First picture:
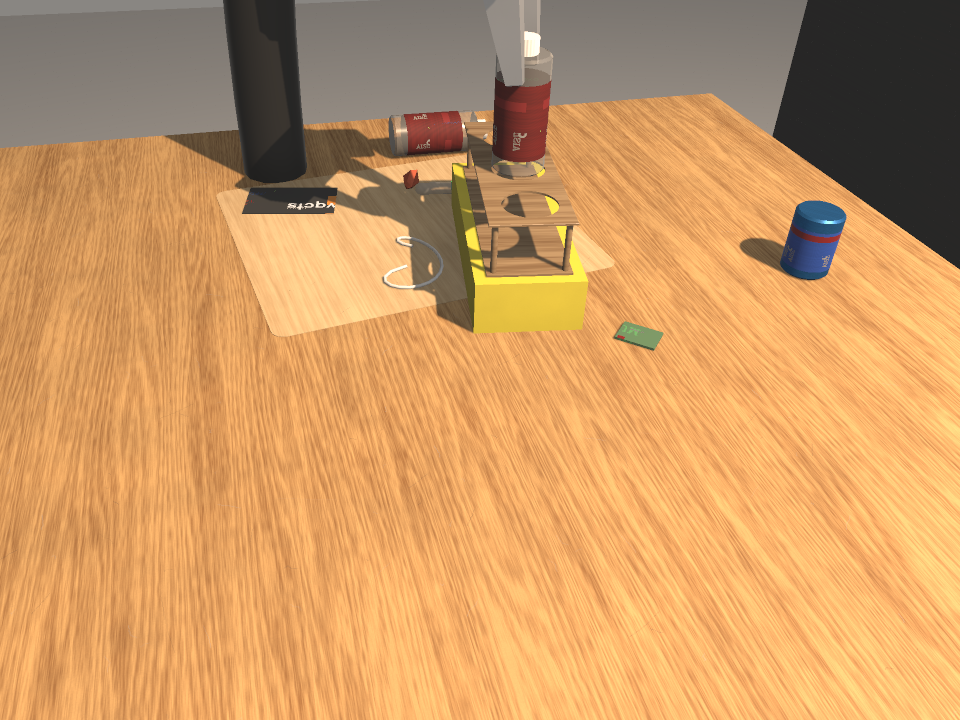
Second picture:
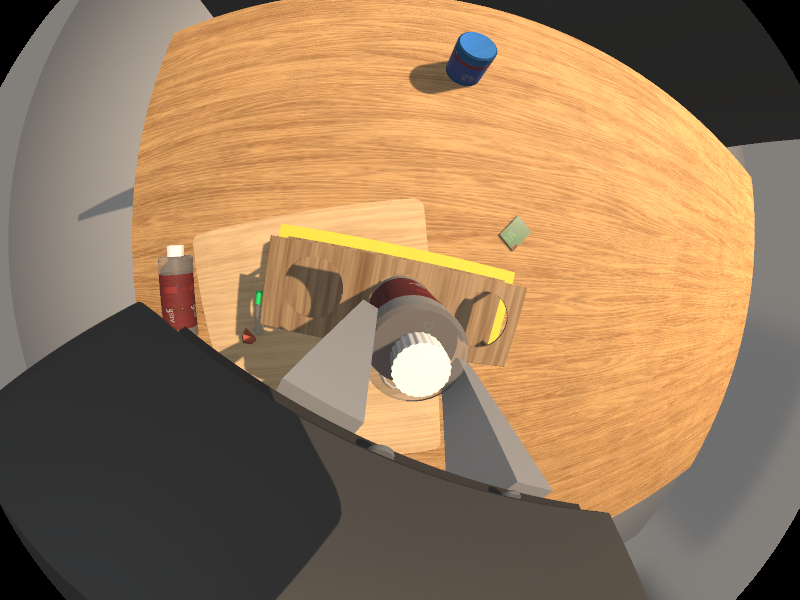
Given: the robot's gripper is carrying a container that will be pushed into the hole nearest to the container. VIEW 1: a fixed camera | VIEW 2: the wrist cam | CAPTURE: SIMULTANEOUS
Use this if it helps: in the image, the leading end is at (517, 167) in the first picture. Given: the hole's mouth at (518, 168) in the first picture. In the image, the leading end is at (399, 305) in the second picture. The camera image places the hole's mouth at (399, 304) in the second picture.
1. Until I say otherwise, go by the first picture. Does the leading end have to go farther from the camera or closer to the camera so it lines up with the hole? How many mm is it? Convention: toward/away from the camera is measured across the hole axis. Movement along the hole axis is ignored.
0.2 mm closer
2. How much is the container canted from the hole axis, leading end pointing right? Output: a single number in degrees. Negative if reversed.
0
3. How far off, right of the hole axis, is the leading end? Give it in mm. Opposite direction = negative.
-0.6
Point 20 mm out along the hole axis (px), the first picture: (519, 145)
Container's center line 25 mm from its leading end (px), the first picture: (519, 137)
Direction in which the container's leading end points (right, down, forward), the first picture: [-0.03, 0.79, 0.61]
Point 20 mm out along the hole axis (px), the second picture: (402, 311)
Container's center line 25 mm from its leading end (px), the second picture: (402, 314)
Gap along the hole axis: 1.0 mm
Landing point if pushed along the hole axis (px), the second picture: (399, 305)
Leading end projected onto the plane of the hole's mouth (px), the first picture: (517, 168)
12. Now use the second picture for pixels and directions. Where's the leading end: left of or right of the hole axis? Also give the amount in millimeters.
0.4 mm left
